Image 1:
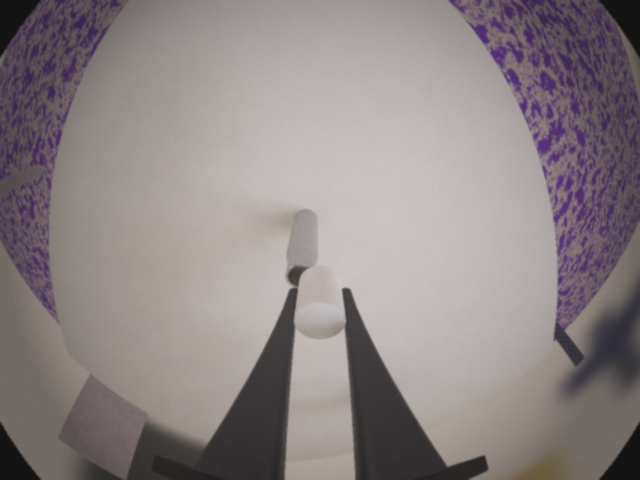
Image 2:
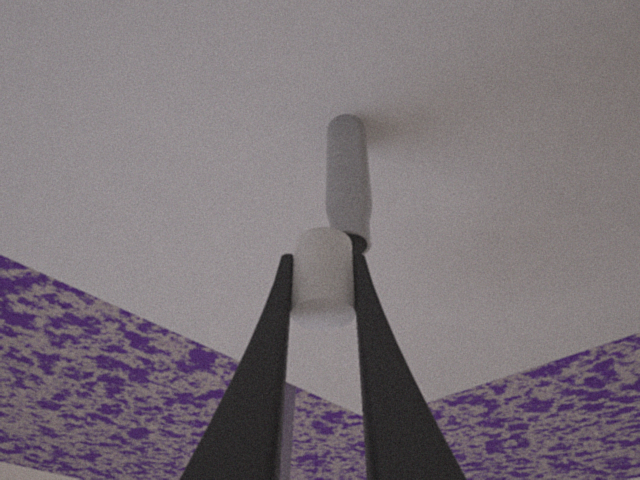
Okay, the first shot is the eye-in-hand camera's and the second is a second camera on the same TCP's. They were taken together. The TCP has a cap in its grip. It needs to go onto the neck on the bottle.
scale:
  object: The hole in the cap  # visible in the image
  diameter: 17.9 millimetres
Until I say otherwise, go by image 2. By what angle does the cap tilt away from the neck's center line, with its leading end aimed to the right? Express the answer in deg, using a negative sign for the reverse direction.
-1
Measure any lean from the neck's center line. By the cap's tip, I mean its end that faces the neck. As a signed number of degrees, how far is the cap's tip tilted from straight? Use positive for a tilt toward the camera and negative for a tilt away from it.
+4°
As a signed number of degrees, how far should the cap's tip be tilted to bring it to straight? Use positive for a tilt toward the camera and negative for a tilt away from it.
-4°
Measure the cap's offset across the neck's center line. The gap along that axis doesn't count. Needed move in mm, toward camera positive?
-2.6 mm
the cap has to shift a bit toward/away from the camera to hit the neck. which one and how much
away, 2.6 mm
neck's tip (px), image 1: (300, 277)
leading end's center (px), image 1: (320, 283)
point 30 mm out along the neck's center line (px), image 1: (296, 319)
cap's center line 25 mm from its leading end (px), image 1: (320, 315)
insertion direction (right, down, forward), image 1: [-0.02, -0.45, 0.89]
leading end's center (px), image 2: (323, 245)
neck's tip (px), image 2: (350, 245)
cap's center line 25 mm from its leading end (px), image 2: (323, 303)
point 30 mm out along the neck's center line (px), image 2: (352, 312)
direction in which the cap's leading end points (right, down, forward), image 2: [0.00, -0.76, 0.65]
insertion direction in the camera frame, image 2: [0.02, -0.72, 0.70]
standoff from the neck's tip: 2.1 mm
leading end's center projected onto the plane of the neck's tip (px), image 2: (323, 241)
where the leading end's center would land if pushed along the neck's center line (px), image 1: (319, 280)
